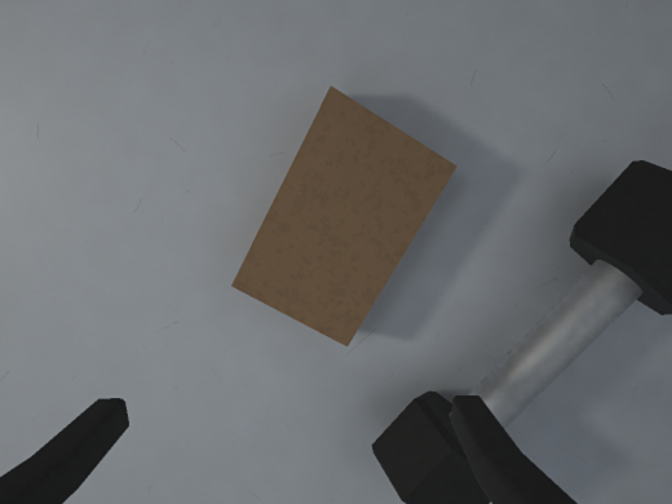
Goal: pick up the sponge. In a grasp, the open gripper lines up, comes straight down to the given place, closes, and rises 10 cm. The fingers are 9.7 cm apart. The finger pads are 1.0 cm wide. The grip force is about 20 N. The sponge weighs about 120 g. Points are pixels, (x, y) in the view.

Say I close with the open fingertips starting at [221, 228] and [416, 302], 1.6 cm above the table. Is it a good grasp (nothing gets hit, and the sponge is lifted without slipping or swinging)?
Yes.
